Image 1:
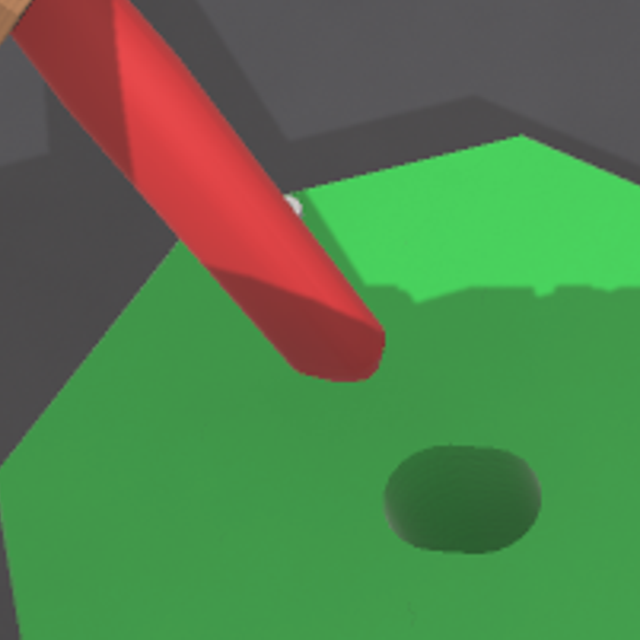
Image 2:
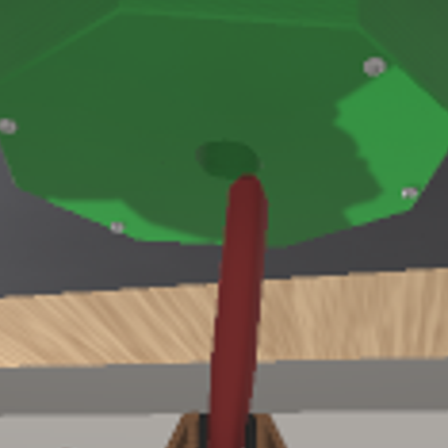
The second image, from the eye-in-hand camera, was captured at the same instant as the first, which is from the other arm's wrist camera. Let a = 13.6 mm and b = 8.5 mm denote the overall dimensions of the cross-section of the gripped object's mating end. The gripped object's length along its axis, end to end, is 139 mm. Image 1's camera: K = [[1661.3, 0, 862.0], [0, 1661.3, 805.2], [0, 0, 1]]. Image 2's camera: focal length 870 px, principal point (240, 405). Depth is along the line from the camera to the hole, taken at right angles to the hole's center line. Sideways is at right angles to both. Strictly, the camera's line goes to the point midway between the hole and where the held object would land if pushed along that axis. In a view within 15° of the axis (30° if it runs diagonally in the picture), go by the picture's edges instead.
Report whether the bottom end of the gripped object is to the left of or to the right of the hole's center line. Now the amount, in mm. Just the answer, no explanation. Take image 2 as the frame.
Right, 6 mm

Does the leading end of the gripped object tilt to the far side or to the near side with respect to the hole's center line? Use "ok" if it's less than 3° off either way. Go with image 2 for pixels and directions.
Far side

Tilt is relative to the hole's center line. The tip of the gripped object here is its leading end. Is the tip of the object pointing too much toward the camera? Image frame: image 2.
No

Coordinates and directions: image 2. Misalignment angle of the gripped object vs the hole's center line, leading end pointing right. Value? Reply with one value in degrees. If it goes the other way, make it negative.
4

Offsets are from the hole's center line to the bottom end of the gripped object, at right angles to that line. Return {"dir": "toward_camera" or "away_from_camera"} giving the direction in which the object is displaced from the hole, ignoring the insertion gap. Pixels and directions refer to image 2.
{"dir": "toward_camera"}

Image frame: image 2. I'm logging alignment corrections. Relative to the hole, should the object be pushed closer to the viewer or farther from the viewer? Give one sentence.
It should be pushed farther from the viewer.
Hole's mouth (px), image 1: (462, 498)
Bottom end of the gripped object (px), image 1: (351, 364)
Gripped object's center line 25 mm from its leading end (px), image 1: (246, 236)
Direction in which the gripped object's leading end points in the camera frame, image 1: [0.20, 0.35, 0.92]
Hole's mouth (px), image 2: (228, 160)
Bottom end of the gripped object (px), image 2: (250, 184)
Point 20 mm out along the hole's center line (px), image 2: (226, 231)
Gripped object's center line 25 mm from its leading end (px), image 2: (242, 271)
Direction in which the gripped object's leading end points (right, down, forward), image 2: [0.08, -0.91, 0.40]
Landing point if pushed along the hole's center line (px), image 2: (251, 131)
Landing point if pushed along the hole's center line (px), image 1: (381, 425)

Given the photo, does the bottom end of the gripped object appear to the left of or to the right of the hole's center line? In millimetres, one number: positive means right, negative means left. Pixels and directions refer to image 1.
-6

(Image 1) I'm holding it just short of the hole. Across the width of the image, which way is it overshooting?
To the left.
